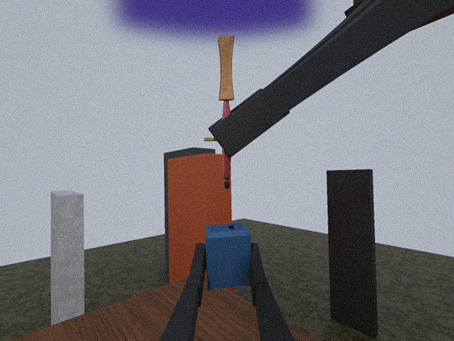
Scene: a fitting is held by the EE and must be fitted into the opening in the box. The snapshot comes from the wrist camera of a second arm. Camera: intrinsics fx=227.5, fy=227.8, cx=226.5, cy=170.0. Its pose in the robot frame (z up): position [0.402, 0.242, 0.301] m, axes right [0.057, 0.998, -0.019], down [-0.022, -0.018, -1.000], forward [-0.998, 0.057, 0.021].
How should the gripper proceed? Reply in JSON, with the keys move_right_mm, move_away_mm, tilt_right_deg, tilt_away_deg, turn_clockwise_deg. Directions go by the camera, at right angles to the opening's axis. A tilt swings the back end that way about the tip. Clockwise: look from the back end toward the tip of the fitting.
{"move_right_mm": 2.2, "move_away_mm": 7.6, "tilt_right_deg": 0, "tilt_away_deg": 0, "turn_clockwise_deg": -1}
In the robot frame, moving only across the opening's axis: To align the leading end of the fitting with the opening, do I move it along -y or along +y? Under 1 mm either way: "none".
+y
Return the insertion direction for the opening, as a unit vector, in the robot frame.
[-0.24, 0.00, -0.97]
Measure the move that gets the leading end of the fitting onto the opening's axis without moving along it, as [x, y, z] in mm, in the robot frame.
[-7.2, 2.7, 1.8]
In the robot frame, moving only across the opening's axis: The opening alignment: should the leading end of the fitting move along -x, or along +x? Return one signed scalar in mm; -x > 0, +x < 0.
+7.2
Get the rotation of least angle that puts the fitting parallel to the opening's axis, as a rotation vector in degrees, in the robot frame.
[0, 0, 0]
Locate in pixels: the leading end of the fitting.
(226, 188)
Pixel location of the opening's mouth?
(231, 227)
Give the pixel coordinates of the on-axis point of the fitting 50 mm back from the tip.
(226, 76)
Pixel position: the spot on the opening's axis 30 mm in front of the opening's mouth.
(231, 172)
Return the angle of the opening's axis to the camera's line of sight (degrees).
63°
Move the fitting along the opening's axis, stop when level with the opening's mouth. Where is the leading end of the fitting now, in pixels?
(226, 234)
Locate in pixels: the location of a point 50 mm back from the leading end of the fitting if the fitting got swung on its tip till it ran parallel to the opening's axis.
(226, 76)
